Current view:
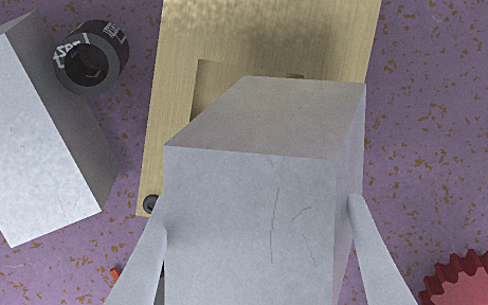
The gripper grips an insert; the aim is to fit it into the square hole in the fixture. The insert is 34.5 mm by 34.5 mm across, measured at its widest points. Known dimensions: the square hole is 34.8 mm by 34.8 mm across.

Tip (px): (302, 138)
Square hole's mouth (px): (243, 117)
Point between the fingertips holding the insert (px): (260, 200)
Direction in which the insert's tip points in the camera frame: [0.24, -0.17, 0.96]
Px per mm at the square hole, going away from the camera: 2.9
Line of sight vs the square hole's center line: 21 deg
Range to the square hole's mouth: 24.1 cm

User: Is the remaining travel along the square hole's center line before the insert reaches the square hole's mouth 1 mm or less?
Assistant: No
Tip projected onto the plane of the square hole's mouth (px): (297, 100)

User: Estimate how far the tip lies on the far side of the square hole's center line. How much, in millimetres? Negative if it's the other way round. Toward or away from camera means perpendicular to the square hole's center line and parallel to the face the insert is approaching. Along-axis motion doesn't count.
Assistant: -5.1

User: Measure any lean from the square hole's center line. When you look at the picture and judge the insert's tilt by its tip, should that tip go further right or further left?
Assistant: The tip should go further left.

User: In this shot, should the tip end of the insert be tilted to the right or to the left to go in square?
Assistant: It should be tilted to the left.

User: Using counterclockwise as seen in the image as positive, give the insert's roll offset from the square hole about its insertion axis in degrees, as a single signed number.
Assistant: 9

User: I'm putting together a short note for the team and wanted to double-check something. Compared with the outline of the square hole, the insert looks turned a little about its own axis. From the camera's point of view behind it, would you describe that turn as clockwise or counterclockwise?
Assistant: Counterclockwise

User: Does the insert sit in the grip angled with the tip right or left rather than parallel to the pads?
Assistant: Right

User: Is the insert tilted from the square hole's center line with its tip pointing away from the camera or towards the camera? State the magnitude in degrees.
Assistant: 6 deg away

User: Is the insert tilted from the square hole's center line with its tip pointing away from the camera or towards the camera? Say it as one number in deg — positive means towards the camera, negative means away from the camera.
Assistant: -6
